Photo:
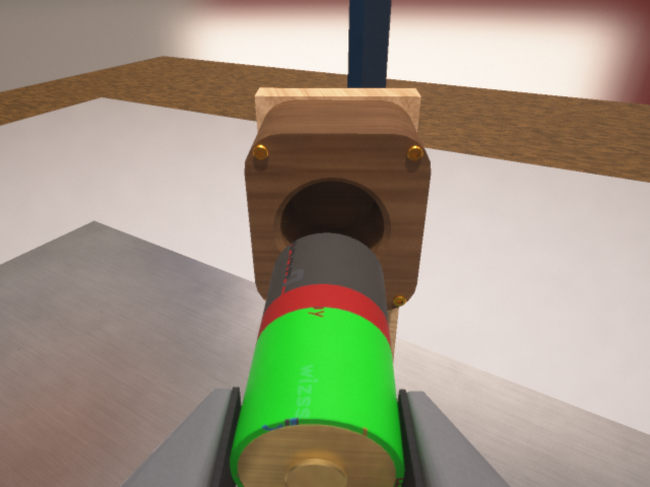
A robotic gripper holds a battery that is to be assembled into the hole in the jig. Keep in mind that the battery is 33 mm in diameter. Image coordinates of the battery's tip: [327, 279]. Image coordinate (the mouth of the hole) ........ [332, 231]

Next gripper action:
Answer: Shift the battery 1.0 mm right and 7.4 mm closer to the camera. Then guide it straight in.
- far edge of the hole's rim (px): [331, 274]
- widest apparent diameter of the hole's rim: 105 px
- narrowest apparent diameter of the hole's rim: 90 px
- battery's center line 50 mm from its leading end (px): [319, 424]
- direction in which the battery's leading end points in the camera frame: [0.04, -0.54, 0.84]
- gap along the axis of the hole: 15.6 mm
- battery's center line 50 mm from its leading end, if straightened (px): [324, 421]
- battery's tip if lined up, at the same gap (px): [331, 258]
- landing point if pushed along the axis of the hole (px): [328, 251]
